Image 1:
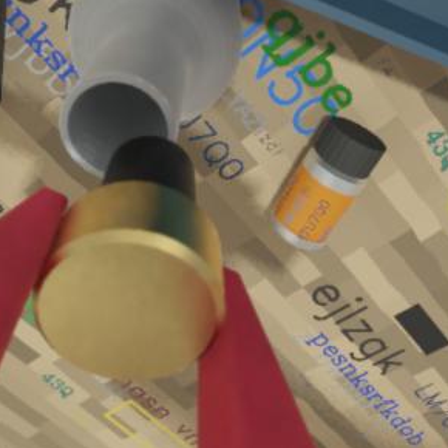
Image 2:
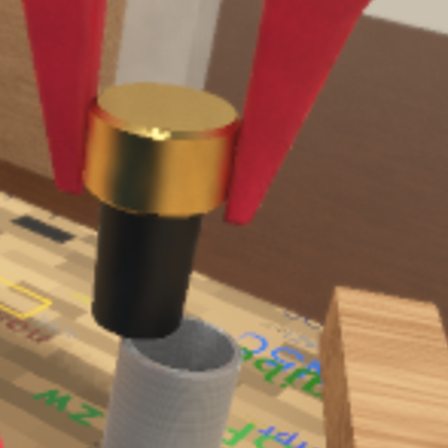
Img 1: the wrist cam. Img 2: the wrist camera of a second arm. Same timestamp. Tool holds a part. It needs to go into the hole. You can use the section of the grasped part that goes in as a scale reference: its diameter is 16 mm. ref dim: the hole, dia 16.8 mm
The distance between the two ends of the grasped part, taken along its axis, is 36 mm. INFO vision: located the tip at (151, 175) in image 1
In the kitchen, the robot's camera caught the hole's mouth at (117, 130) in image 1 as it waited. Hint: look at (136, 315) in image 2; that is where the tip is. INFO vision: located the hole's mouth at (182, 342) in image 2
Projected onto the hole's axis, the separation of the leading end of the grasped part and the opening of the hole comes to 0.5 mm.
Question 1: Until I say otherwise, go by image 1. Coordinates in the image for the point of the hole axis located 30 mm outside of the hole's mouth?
(75, 231)

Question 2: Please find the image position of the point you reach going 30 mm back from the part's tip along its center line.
(133, 283)

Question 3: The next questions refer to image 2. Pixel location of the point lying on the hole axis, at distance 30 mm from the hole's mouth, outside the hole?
(218, 167)

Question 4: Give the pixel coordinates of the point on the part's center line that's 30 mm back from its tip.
(160, 144)

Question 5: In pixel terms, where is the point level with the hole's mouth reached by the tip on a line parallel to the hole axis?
(135, 318)

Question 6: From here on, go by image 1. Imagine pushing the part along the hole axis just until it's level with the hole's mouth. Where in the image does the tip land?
(151, 174)

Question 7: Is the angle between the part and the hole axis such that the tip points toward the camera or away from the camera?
Away

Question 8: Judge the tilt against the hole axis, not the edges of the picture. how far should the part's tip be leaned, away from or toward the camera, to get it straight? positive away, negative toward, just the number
-2°

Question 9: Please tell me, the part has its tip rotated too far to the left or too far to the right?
Too far to the left.

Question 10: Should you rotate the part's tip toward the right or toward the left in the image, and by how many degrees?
Toward the right, 2°

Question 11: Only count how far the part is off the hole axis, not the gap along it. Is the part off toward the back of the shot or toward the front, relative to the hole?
Toward the back
